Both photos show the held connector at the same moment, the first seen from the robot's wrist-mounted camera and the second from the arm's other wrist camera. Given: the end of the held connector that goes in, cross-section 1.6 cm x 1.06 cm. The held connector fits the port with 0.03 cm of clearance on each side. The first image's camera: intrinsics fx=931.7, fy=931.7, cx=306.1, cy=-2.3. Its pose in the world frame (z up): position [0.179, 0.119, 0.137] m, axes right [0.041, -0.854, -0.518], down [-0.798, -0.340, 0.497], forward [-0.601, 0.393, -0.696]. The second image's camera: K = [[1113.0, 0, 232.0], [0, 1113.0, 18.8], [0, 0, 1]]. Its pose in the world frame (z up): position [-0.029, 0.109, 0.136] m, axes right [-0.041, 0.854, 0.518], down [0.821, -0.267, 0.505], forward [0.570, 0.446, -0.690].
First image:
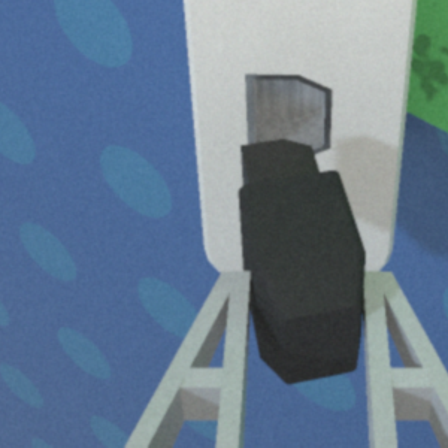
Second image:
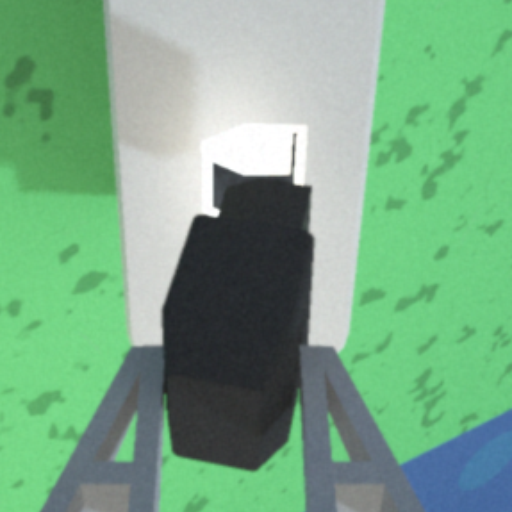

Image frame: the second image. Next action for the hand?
Swing the held connector's back end 12.4 degrees right, pivoting on its tip. Move the held connector 2 mm left and 2 mm farther from the camera. Then guide it straight in.
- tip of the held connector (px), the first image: [277, 176]
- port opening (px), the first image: [289, 119]
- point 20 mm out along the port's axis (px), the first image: [286, 216]
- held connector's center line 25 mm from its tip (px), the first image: [313, 316]
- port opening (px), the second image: [253, 177]
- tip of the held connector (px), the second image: [268, 224]
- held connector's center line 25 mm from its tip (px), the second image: [224, 388]
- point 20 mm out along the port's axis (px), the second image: [255, 294]
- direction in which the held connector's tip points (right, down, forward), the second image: [0.21, -0.56, 0.80]
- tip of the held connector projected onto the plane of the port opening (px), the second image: [266, 167]
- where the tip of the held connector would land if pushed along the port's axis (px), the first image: [278, 128]

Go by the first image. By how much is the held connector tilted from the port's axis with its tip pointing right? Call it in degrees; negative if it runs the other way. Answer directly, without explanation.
-12.4

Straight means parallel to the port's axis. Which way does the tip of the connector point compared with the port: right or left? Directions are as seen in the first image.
Left
